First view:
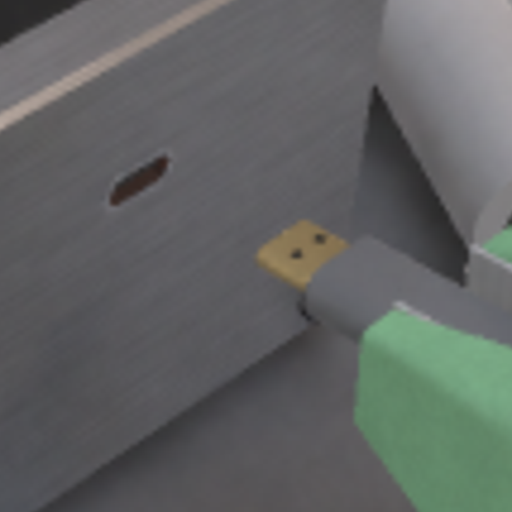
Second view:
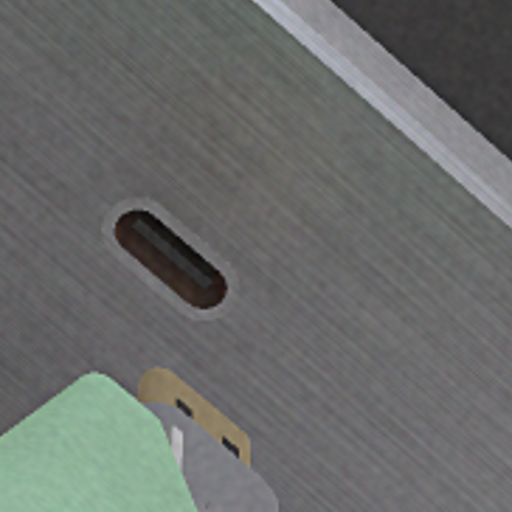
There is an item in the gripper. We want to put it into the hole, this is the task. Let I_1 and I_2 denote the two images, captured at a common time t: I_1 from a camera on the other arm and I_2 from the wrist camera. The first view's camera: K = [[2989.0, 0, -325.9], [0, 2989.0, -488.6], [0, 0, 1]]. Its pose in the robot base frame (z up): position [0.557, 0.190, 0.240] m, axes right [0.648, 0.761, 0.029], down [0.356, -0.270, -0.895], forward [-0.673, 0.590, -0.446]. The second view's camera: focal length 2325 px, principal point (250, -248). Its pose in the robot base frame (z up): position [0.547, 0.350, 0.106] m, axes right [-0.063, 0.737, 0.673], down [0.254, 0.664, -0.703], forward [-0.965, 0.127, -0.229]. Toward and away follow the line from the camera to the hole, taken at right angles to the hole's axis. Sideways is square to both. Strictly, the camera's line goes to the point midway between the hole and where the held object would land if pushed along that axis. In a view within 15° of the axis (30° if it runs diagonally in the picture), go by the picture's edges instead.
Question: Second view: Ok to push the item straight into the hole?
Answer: Not yet. Tilt the item's back end 3.1 deg left and 2.8 deg away from the camera, pivoting on its tip. Move the item 3.3 mm left and 1.8 mm toward the camera. Then guide it straight in.
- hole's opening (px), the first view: (139, 180)
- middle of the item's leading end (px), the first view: (280, 241)
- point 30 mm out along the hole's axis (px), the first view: (373, 338)
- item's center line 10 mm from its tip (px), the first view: (362, 288)
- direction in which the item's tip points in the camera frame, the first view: [-0.66, -0.29, 0.69]
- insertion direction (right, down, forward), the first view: [-0.65, -0.36, 0.67]
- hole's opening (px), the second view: (171, 259)
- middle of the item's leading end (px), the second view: (194, 414)
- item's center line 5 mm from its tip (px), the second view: (192, 456)
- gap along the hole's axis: 15.5 mm
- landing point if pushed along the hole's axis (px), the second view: (214, 292)
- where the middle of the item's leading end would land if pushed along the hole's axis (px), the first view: (163, 164)
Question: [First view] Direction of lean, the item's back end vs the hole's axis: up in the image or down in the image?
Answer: up
